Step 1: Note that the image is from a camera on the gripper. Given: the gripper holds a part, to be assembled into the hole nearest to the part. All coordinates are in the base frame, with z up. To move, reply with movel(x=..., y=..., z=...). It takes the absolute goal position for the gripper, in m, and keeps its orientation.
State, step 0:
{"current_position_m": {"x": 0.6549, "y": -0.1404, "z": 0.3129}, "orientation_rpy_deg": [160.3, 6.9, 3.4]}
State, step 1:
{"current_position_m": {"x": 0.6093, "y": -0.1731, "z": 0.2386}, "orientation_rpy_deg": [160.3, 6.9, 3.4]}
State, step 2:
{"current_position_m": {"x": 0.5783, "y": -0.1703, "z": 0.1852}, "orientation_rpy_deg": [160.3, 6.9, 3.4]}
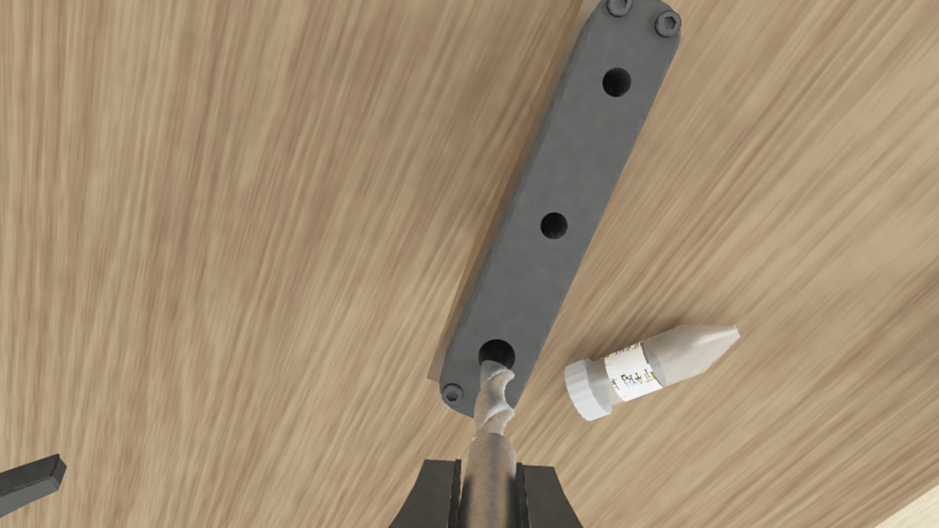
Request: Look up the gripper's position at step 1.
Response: {"x": 0.6093, "y": -0.1731, "z": 0.2386}
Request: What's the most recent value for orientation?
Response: [160.3, 6.9, 3.4]
